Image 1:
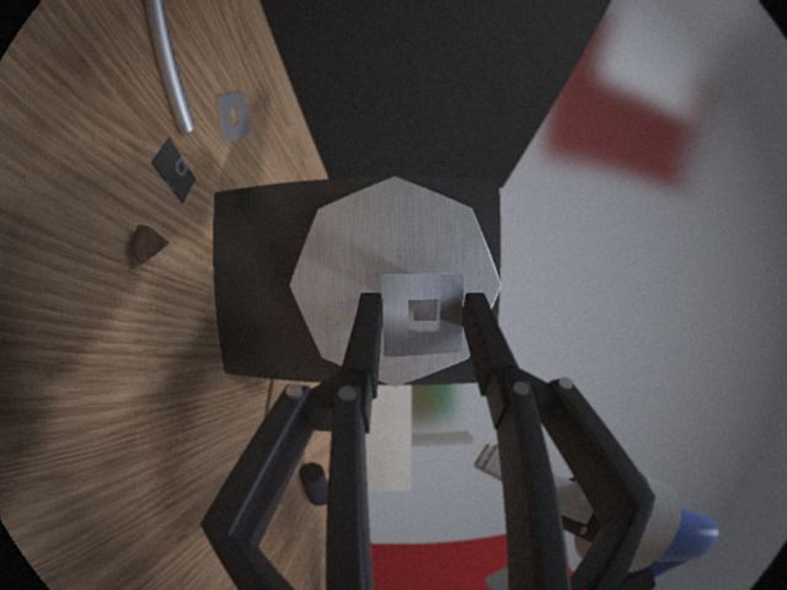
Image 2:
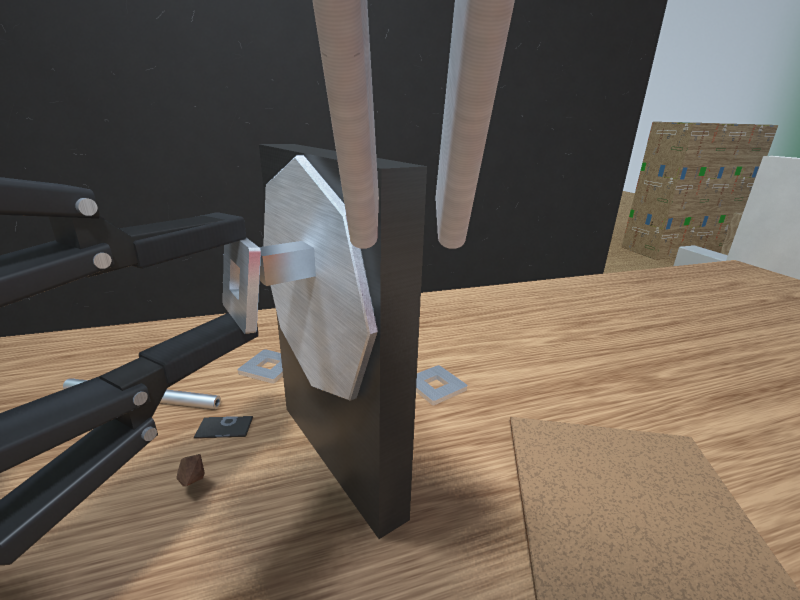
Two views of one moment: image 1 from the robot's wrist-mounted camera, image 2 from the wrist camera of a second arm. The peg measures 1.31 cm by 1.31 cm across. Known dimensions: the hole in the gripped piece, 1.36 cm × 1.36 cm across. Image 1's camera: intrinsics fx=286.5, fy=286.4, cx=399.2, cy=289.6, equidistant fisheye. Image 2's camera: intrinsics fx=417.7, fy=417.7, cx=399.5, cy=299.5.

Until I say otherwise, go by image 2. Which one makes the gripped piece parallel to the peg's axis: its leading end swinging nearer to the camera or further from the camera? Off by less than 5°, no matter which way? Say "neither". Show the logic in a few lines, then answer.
Leading end at (245, 278)
10 mm back along its center line: (219, 279)
If it were straight, that would be at (220, 283)
The difference has a component of 0.2 px nearer to the camera
At about 0.49 px/mm, that's 0.2 / 0.49 = 0.4 mm
Its tail end leans asin(0.4 / 10) = 2° that way, so its leading end points further from the camera
=> neither
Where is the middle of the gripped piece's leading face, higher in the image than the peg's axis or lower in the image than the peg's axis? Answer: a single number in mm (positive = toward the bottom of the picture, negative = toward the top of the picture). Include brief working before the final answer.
Leading end at (245, 278), peg at (258, 267)
Gap along the axis ≈ 6.6 mm
Pushed straight on, it lands at (261, 275)
Its miss has a component of 9.3 px toward the bottom of the picture
Scale that way ≈ 2.39 px/mm
Offset = 9.3 / 2.39 = 3.9 mm
=> +3.9
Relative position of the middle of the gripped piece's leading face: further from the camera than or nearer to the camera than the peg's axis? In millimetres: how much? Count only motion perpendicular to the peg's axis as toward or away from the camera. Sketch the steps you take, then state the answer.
Leading end at (245, 278), peg at (258, 267)
Gap along the axis ≈ 6.6 mm
Pushed straight on, it lands at (261, 275)
Its miss has a component of 0.4 px nearer to the camera
Scale that way ≈ 0.66 px/mm
Offset = 0.4 / 0.66 = 0.6 mm
=> 0.6 mm nearer
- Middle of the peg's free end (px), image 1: (428, 306)
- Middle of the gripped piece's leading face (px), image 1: (421, 313)
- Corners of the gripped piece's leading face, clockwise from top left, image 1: (381, 274), (460, 273), (457, 349), (382, 353)
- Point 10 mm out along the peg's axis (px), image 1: (430, 310)
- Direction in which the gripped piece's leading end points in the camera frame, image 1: [-0.16, -0.11, 0.98]
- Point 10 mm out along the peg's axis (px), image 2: (234, 271)
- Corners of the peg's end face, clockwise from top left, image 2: (252, 248), (262, 256), (265, 286), (255, 276)
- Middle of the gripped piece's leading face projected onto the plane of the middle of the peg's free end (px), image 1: (420, 310)
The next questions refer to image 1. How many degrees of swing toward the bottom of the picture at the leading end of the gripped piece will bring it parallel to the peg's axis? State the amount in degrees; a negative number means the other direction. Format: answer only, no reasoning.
0
